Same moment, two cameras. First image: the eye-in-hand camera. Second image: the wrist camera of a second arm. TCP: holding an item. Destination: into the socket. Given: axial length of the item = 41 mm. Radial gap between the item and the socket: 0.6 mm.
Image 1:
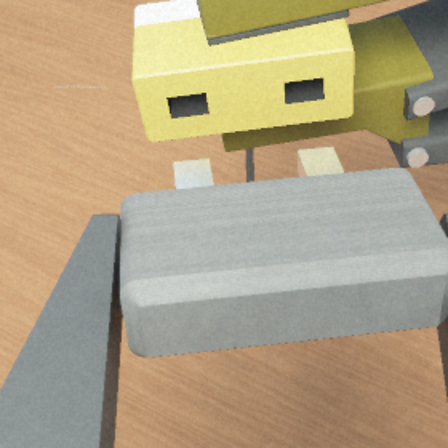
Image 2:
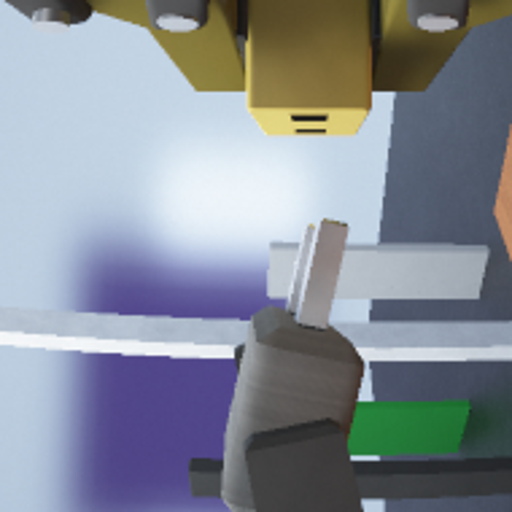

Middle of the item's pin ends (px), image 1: x=253, y=162
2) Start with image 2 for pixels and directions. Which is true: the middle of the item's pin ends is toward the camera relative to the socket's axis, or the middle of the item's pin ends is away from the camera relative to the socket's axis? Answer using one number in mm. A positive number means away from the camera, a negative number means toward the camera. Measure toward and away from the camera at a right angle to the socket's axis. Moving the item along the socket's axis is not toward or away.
-0.1
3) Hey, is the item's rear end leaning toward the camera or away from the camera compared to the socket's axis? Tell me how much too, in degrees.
Toward, 5°
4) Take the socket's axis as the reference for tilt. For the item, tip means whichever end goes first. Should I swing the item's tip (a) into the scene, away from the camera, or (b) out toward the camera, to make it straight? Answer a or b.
b
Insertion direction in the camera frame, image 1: [-0.05, -0.76, 0.64]
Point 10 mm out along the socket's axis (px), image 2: x=310, y=190
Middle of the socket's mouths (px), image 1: x=246, y=98
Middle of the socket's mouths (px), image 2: x=310, y=125
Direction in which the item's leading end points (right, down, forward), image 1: [-0.10, -0.59, 0.80]
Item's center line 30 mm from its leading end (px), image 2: x=281, y=413
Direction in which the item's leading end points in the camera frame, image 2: [0.22, -0.96, 0.17]
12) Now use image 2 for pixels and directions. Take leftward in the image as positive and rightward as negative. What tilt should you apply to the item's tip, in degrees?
13°
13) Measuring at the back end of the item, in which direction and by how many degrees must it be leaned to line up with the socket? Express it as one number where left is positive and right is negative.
-13°
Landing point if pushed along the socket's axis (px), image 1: x=247, y=107
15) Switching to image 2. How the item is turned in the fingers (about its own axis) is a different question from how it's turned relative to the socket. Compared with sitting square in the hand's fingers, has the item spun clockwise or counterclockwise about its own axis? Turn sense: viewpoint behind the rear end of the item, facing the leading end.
Counterclockwise
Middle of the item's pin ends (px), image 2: x=324, y=224
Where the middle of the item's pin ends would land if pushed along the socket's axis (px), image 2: x=324, y=125
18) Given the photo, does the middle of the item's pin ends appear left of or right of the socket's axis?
Right
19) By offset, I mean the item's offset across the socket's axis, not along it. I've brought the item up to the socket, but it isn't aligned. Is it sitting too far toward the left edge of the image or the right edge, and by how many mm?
The right edge, 2.2 mm
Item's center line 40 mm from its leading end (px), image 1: x=292, y=310
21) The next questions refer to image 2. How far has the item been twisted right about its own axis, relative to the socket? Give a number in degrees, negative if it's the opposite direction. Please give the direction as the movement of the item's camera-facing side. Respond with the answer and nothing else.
5
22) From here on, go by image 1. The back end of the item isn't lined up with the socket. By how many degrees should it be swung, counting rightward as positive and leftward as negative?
-5°
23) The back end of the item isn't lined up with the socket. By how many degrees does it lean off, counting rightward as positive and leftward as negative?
+5°
